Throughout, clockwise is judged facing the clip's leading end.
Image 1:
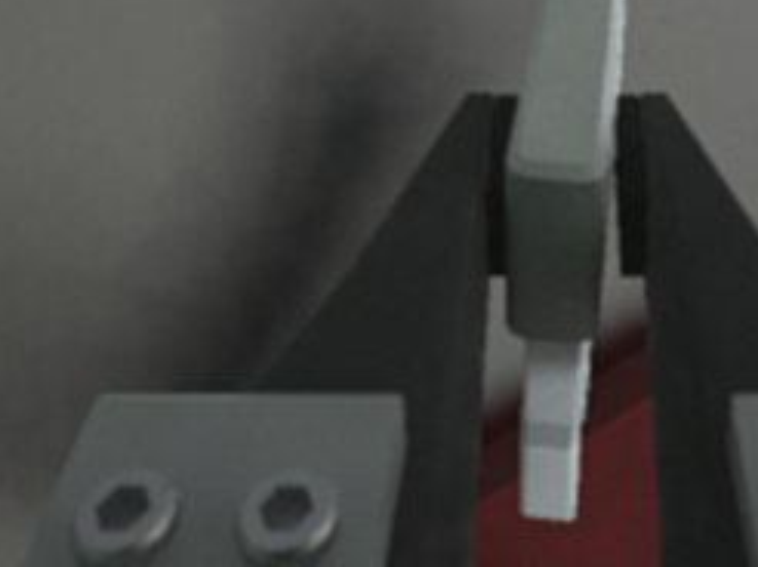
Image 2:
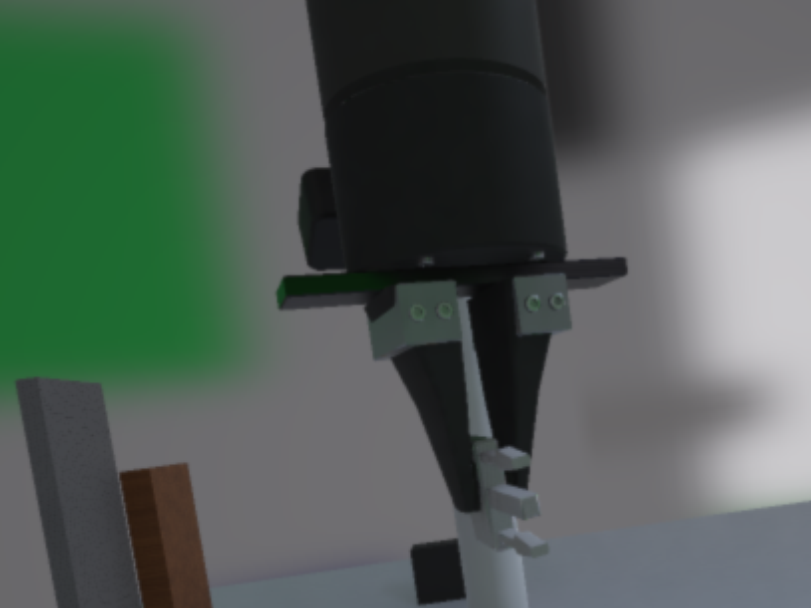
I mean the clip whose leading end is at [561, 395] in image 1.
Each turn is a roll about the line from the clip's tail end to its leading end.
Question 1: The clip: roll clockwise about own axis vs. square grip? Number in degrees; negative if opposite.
-6
